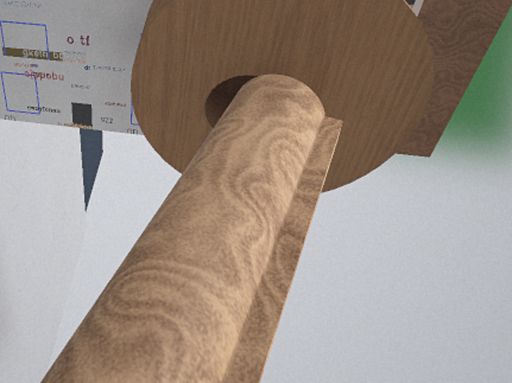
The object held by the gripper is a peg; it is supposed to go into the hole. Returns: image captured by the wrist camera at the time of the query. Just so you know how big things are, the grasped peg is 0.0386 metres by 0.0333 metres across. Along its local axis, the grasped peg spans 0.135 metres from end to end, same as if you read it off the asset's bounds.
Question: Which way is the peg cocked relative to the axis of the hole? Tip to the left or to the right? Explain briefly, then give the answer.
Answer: Tip at [278, 113]
50 mm back along its center line: [234, 197]
If it were straight, that would be at [293, 216]
The difference has a component of 57.3 px to the left
At about 3.51 px/mm, that's 57.3 / 3.51 = 16.3 mm
Its tail end leans asin(16.3 / 50) = 19° that way, so its tip points to the right
Answer: right

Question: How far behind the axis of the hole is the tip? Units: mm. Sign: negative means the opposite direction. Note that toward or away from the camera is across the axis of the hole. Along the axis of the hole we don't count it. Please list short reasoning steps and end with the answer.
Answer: Tip at [278, 113], hole at [246, 111]
Gap along the axis ≈ 14.9 mm
Pushed straight in, it lands at [275, 90]
Its miss has a component of 17.8 px toward the viewer
Scale that way ≈ 2.01 px/mm
Offset = 17.8 / 2.01 = 8.9 mm
Answer: -8.9

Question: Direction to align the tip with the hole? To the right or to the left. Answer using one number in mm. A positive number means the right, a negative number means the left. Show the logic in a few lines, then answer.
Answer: Tip at [278, 113], hole at [246, 111]
Gap along the axis ≈ 14.9 mm
Pushed straight in, it lands at [275, 90]
Its miss has a component of 31.0 px to the right
Scale that way ≈ 2.56 px/mm
Offset = 31.0 / 2.56 = 12.1 mm
Answer: -12.1

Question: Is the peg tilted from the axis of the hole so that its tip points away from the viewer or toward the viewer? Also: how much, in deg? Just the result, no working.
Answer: away, 7°

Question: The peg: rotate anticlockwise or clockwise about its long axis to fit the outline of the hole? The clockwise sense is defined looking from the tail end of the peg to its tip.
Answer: clockwise

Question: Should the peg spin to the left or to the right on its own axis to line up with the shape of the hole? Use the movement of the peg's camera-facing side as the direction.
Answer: right
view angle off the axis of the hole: 37°
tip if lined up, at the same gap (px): [247, 134]
